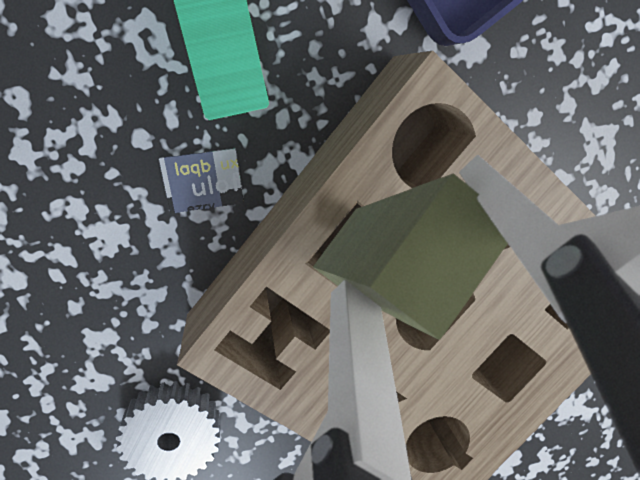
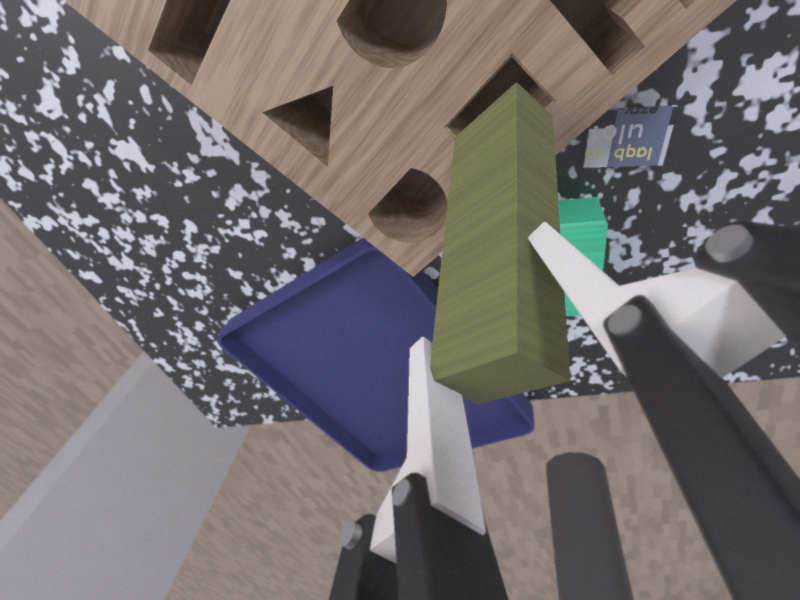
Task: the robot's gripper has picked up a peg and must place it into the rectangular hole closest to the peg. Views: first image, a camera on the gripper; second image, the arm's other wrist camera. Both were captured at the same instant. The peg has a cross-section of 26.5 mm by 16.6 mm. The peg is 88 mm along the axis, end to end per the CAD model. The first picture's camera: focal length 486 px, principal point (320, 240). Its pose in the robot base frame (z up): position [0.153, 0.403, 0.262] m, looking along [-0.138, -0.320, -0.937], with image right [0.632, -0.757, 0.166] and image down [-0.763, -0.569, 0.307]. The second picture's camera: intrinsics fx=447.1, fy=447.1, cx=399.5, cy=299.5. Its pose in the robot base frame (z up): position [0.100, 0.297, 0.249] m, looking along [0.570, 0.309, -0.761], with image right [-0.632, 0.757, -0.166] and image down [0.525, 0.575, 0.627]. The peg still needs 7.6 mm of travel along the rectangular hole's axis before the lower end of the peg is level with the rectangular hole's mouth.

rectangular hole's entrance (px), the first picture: (351, 248)
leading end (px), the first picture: (352, 251)
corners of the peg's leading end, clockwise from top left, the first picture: (356, 208), (391, 236), (348, 294), (312, 267)
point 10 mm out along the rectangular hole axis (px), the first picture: (357, 257)
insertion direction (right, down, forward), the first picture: [-0.17, -0.31, 0.94]
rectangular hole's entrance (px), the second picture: (497, 115)
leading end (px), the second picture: (501, 127)
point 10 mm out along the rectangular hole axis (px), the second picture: (497, 124)
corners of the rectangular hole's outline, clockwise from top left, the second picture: (512, 57), (552, 101), (485, 164), (446, 127)
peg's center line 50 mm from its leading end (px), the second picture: (498, 248)
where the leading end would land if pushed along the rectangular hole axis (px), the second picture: (501, 119)
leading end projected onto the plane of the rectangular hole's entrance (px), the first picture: (347, 244)

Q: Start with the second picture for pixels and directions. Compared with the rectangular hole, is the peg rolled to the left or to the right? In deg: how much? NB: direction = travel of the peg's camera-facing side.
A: 0.0°

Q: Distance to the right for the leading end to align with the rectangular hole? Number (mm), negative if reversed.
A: -1.2

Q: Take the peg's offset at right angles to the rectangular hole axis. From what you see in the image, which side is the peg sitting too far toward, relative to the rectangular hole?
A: The right

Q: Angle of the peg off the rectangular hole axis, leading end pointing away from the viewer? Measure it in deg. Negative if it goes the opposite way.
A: -18.7

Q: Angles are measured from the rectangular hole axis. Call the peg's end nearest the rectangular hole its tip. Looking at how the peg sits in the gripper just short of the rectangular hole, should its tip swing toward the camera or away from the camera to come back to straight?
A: Its tip should swing 18.7° away from the camera.

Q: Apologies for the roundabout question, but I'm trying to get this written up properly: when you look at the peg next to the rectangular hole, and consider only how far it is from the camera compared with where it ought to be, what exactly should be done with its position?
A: Move it closer to the camera

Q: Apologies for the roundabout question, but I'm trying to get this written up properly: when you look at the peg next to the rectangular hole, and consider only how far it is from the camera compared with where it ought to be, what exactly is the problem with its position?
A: It's too far from the camera

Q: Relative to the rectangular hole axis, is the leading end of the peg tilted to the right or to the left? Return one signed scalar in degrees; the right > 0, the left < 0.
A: +1.5
